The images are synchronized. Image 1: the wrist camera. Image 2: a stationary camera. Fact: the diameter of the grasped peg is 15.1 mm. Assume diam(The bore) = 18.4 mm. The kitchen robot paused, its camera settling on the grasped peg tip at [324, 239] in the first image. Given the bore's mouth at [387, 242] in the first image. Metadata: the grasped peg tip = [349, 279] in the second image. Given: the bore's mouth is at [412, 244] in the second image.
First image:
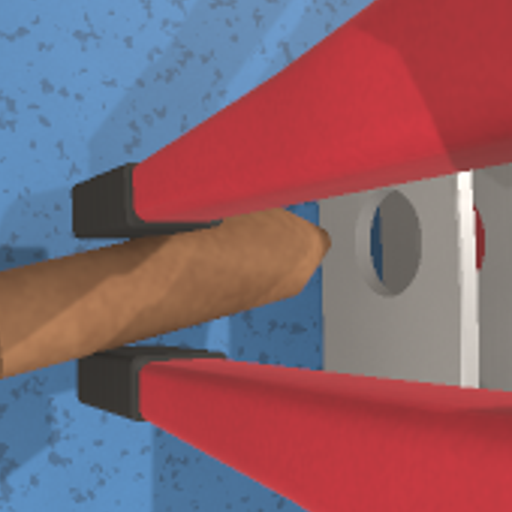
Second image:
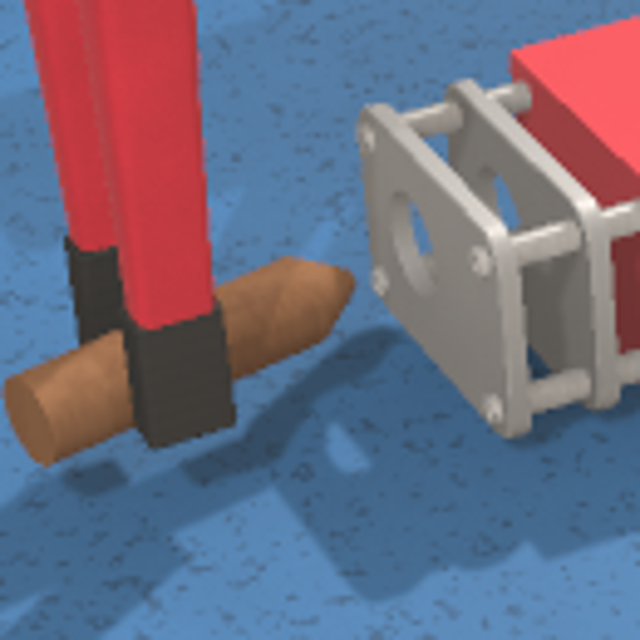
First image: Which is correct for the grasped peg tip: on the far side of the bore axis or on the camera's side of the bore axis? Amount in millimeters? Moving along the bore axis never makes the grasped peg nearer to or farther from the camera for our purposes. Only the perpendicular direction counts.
Far side, 3.6 mm
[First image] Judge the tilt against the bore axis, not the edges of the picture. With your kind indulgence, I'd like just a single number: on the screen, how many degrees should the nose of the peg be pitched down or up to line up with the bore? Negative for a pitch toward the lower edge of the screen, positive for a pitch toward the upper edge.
-12°
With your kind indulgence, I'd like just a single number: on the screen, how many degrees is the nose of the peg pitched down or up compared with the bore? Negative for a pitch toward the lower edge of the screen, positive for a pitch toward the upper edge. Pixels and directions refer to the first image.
+12°
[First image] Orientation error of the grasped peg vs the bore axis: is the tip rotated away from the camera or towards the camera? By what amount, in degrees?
0 degrees
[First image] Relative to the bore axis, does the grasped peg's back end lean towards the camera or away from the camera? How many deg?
0 degrees
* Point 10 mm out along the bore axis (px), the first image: [341, 242]
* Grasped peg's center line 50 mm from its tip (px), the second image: [83, 397]
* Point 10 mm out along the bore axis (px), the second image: [355, 261]
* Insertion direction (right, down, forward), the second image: [0.87, -0.26, 0.41]
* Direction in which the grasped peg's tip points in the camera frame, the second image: [0.75, -0.36, 0.55]
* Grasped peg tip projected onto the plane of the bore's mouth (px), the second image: [412, 261]
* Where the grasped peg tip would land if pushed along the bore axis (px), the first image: [374, 239]
